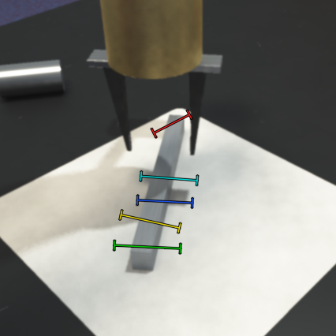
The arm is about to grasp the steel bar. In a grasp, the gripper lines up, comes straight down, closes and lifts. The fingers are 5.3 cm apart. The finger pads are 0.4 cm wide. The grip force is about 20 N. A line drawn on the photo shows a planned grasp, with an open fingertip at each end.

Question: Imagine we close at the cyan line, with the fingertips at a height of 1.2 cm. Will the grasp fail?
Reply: No
